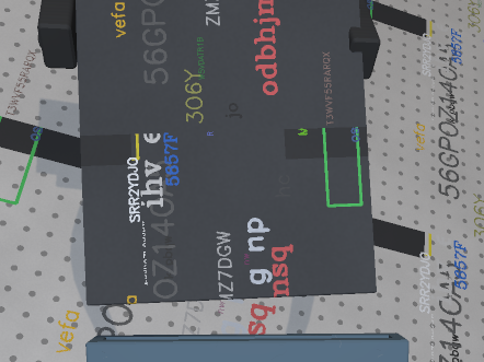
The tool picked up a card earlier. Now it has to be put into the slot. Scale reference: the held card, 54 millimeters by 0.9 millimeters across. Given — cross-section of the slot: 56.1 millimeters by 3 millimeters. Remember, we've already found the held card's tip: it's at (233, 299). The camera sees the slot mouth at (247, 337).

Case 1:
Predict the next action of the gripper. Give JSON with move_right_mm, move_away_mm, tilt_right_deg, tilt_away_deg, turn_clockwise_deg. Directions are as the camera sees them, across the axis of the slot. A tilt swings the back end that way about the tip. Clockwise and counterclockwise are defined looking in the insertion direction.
{"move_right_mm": 2.7, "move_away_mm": 4.0, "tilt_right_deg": 2, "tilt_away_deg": -14, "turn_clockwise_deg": 2}
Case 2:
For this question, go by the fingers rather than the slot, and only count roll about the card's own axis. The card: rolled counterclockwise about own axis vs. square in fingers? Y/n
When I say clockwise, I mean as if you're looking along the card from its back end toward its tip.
No
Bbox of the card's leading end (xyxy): [94, 292, 369, 305]
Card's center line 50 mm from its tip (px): (220, 38)
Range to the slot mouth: 11.8 cm
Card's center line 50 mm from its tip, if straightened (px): (229, 8)
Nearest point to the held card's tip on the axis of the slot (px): (247, 296)
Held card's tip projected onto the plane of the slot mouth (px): (233, 341)
